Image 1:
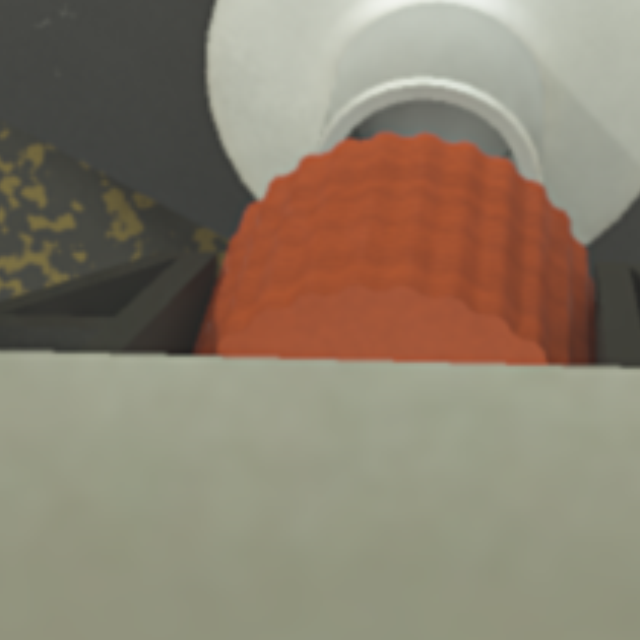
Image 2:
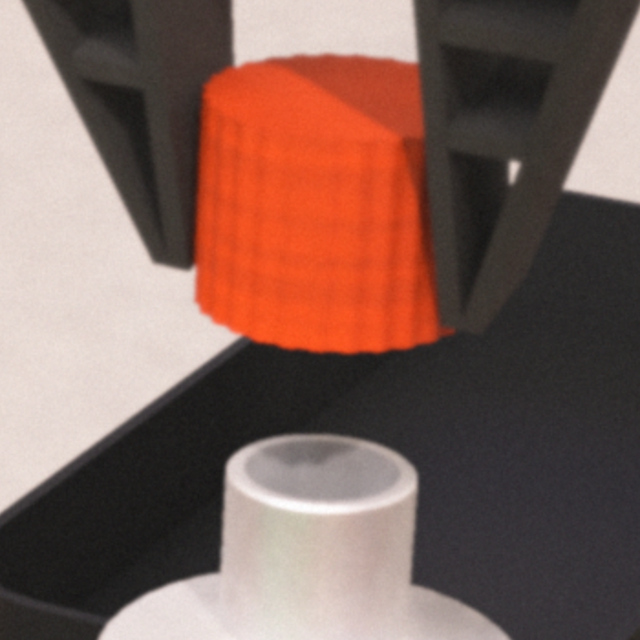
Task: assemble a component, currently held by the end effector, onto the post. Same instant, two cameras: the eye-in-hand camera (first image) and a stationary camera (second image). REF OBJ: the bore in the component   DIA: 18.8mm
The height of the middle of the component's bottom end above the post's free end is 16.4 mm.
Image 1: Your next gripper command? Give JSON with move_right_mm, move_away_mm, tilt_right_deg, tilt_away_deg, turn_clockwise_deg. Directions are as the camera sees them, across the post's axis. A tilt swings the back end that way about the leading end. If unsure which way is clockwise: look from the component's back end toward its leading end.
{"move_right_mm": 0.0, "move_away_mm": 0.0, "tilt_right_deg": 0, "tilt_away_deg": 0, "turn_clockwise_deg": 0}
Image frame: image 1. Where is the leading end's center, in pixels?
(408, 299)
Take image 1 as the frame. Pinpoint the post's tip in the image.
(426, 185)
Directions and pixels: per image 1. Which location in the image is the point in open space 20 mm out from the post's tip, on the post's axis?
(404, 329)
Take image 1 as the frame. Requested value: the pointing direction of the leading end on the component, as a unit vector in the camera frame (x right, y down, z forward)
[0.02, -0.37, 0.93]
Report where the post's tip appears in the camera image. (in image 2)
(322, 470)
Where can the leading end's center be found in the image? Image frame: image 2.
(332, 301)
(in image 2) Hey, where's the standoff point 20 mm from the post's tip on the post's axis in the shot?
(334, 263)
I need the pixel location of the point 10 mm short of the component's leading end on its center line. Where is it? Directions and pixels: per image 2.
(338, 195)
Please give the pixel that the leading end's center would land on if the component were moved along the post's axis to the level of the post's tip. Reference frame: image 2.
(322, 470)
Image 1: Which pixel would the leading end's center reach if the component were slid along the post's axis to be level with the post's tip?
(425, 185)
